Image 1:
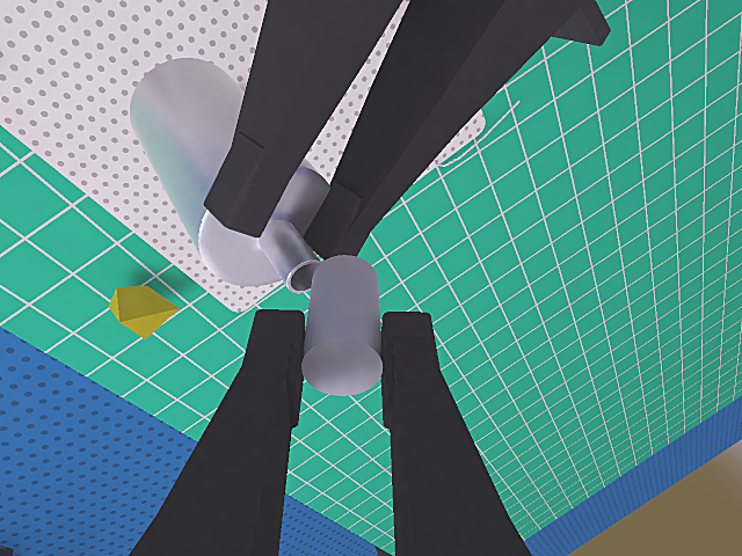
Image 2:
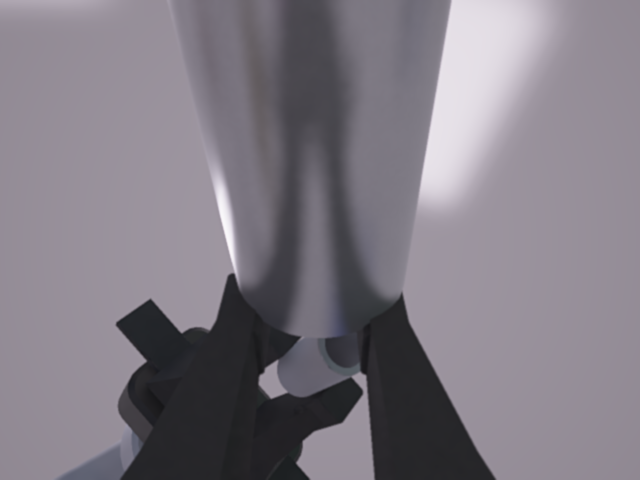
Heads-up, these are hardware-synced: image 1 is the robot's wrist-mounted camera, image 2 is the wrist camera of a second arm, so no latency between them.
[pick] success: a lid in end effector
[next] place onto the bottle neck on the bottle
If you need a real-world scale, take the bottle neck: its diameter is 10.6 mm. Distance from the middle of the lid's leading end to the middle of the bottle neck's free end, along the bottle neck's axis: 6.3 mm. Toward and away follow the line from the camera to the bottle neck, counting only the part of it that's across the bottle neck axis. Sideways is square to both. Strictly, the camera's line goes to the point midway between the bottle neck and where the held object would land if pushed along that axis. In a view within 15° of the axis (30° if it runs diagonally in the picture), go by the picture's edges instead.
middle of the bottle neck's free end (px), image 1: (306, 277)
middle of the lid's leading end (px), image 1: (345, 281)
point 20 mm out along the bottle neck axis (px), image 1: (345, 331)
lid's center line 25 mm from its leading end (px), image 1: (342, 353)
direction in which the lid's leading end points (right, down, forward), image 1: [-0.02, -0.59, 0.81]
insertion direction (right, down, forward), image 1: [-0.52, -0.61, 0.60]
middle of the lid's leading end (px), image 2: (344, 345)
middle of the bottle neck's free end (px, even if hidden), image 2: (323, 317)
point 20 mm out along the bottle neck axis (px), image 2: (324, 355)
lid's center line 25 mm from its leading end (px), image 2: (305, 367)
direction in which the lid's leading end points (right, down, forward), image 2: [0.45, -0.46, -0.76]
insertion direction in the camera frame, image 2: [-0.03, -0.71, -0.71]
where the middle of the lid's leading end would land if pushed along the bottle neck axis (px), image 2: (344, 333)
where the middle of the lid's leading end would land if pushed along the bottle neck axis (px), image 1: (333, 266)
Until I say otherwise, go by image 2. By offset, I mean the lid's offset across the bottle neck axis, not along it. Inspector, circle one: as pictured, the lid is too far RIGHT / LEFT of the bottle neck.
Right
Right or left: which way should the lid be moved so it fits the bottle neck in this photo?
left
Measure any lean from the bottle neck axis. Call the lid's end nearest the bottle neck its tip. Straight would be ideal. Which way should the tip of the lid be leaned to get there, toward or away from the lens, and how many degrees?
Away from the lens, 13°
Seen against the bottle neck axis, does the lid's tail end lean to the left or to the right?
left
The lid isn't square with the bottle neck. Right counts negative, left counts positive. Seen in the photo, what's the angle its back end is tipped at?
29°
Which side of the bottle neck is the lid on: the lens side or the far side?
the lens side
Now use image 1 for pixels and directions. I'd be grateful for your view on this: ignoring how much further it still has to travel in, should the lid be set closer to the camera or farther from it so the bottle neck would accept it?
closer
